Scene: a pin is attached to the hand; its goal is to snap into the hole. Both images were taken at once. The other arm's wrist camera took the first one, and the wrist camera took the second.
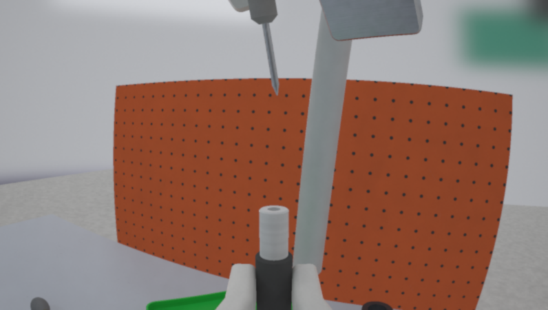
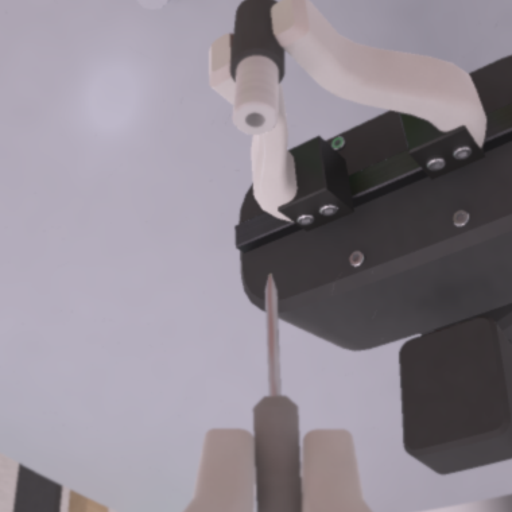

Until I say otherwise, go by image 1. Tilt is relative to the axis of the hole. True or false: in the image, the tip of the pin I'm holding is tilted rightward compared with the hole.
True
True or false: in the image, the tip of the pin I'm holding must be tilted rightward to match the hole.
False
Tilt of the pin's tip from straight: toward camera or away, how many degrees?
Away, 18°
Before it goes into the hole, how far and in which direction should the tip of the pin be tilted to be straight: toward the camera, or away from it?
18° toward the camera
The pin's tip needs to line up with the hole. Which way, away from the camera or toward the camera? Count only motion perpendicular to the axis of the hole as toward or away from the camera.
away
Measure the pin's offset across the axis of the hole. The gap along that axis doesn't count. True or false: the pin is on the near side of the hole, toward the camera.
True
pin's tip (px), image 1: (277, 95)
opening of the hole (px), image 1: (273, 209)
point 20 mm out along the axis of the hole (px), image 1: (273, 143)
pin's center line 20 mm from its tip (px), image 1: (265, 24)
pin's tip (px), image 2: (270, 273)
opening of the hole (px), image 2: (255, 120)
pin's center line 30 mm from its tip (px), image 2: (277, 455)
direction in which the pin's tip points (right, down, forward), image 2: [-0.04, -0.94, 0.34]
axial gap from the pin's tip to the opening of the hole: 3.38 cm
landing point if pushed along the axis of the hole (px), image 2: (272, 132)
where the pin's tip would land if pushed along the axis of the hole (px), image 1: (277, 213)
